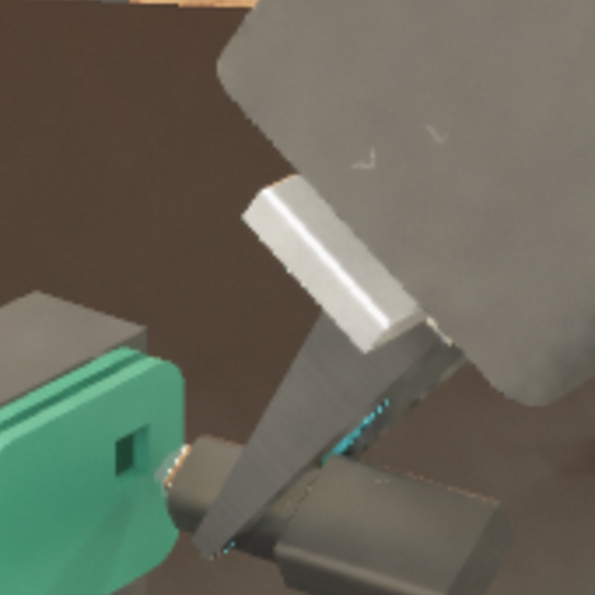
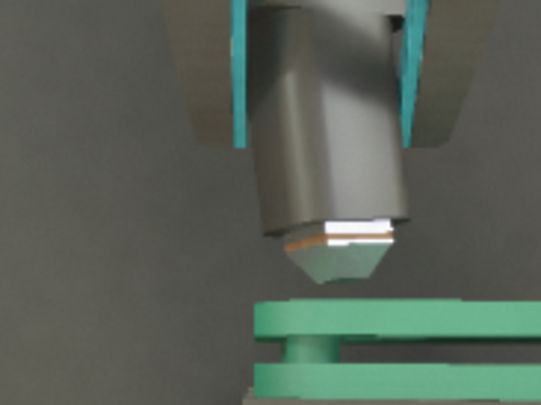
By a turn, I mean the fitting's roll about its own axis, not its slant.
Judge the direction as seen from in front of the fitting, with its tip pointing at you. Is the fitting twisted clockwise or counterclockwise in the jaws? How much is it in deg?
Clockwise, 30°

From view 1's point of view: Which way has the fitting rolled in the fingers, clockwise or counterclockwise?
Counterclockwise

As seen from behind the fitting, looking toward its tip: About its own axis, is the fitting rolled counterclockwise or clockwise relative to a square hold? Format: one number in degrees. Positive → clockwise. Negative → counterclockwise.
-30

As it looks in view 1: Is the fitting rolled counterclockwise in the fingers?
Yes
